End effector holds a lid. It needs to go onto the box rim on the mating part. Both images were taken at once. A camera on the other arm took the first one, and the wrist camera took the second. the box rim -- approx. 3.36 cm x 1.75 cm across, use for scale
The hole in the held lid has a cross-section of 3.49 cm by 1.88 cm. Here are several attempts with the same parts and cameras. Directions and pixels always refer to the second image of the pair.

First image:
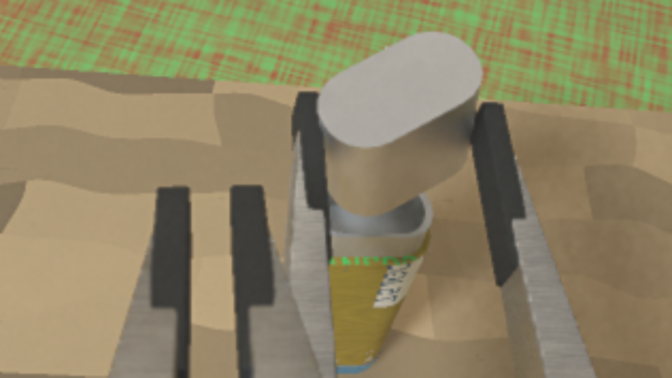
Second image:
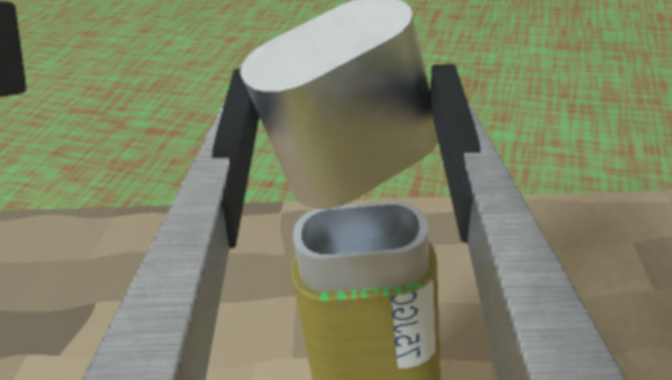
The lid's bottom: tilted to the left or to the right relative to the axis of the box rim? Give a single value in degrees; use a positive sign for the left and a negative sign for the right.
-10
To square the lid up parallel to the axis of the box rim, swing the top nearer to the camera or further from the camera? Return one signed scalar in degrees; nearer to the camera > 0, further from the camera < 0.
-2
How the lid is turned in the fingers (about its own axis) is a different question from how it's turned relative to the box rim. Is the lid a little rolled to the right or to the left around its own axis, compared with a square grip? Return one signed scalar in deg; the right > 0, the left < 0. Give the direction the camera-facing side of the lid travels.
28
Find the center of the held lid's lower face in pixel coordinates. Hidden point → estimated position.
(365, 156)

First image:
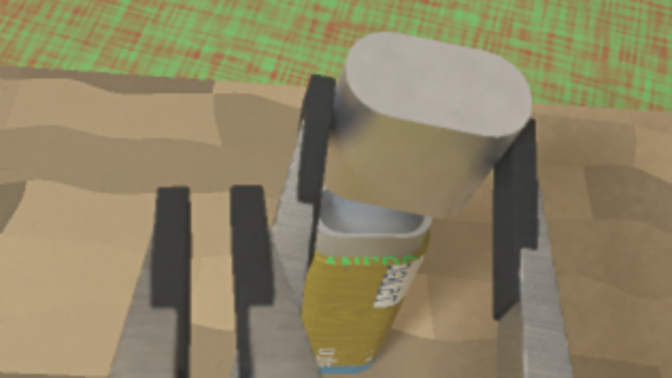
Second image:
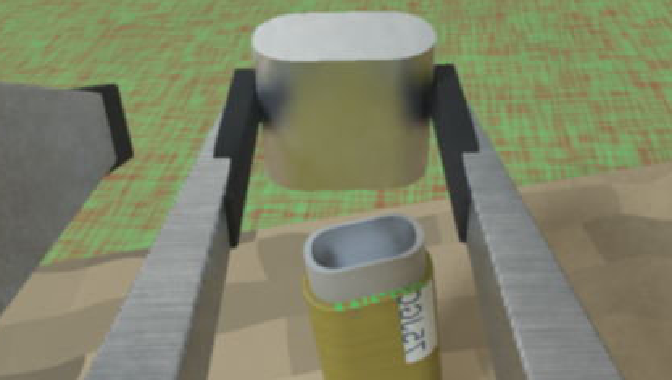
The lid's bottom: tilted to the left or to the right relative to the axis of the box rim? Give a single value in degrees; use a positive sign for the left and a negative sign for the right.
6
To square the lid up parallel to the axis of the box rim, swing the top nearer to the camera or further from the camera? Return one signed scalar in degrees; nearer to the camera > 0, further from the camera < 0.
0
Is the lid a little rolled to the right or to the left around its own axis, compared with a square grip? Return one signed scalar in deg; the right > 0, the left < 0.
0
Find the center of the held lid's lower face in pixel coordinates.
(346, 160)
